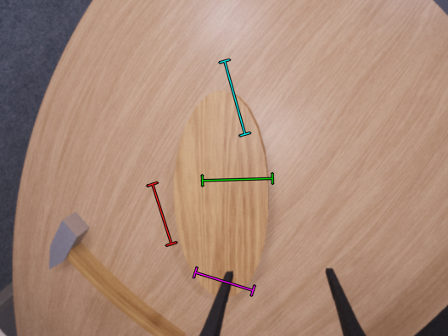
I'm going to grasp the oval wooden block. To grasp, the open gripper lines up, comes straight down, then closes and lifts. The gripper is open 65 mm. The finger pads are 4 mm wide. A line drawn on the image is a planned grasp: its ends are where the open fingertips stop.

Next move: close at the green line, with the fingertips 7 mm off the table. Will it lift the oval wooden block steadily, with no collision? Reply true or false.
false
